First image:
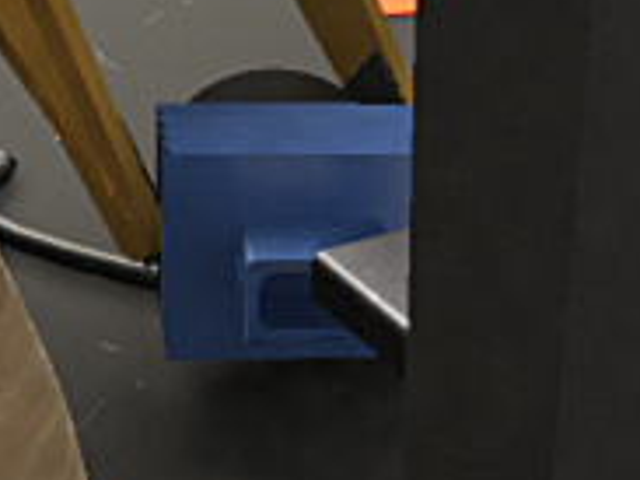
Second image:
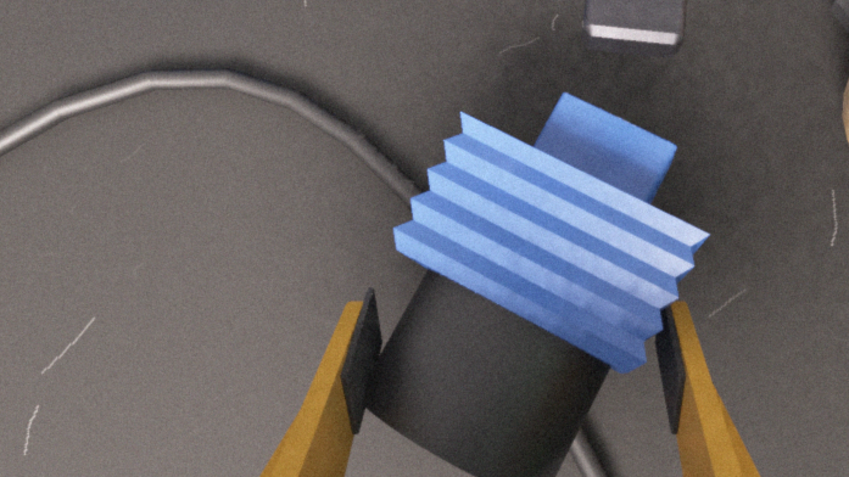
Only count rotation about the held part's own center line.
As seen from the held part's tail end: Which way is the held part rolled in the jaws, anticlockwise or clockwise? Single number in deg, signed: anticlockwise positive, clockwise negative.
4.1
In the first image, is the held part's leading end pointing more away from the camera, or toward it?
Toward
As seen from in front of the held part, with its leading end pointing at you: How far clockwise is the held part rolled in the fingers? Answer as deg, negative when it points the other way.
4.1
